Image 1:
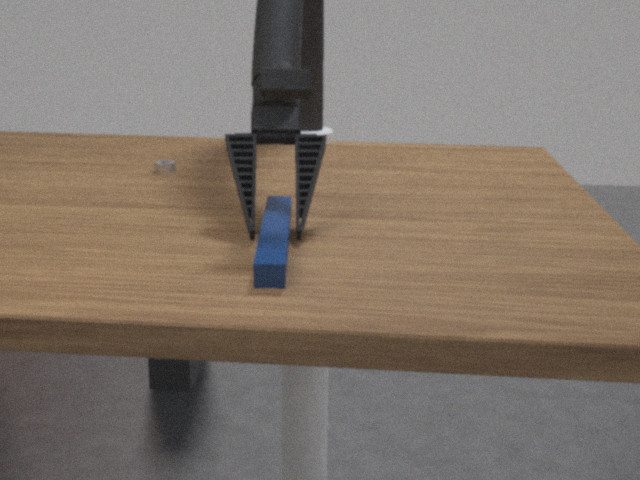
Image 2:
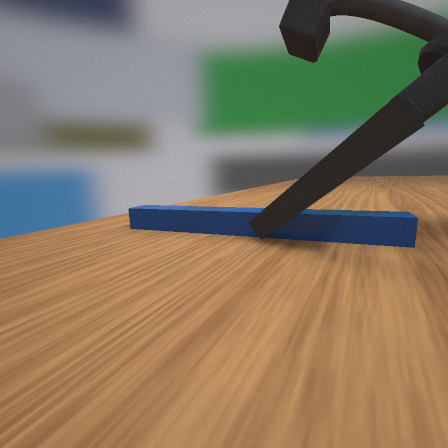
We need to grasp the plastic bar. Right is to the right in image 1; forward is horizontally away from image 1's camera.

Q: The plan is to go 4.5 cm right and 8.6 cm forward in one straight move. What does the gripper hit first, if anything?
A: The plastic bar
